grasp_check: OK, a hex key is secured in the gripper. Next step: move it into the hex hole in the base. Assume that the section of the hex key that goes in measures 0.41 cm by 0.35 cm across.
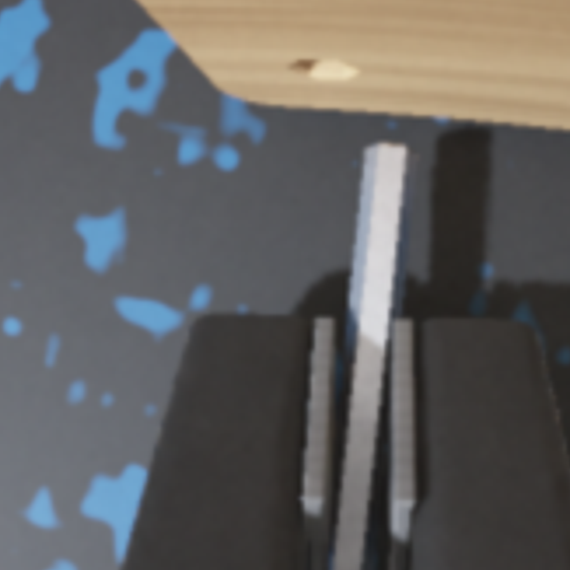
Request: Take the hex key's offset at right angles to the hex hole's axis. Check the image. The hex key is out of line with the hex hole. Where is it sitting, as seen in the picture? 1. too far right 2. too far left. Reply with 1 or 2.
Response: 1
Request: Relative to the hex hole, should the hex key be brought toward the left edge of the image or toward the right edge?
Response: It should be brought toward the left edge.
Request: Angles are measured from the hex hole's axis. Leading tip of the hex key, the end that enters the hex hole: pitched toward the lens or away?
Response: Away
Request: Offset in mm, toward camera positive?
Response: -6 mm
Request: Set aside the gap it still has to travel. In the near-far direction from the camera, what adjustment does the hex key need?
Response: Move it nearer the camera.
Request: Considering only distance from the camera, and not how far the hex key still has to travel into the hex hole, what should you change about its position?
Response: Move it closer to the camera
